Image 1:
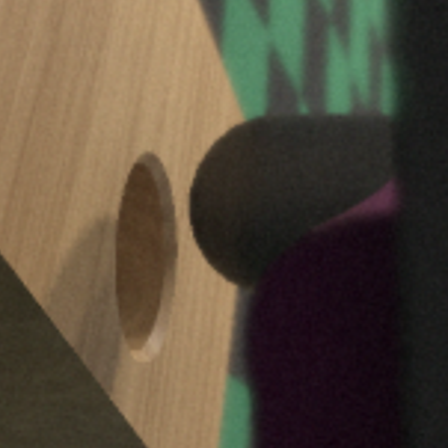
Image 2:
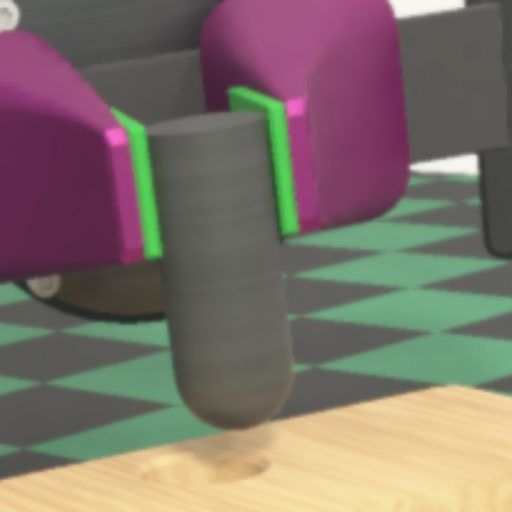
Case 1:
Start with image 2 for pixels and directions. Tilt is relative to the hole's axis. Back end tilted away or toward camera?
toward

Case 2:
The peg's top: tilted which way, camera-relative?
Toward the camera.

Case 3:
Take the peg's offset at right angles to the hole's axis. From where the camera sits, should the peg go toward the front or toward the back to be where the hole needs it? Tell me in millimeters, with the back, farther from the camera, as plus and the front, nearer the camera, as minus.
-0.9 mm

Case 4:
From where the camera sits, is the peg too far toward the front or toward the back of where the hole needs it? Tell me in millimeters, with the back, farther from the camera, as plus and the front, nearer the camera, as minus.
+0.9 mm

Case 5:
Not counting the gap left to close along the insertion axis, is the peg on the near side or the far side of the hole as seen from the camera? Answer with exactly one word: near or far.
far

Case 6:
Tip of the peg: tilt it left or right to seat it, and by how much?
Left by 4°

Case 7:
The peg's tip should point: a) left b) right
a

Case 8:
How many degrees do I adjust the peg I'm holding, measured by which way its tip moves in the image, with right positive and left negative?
-4°

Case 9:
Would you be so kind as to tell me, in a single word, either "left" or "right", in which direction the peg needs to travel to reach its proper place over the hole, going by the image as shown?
left
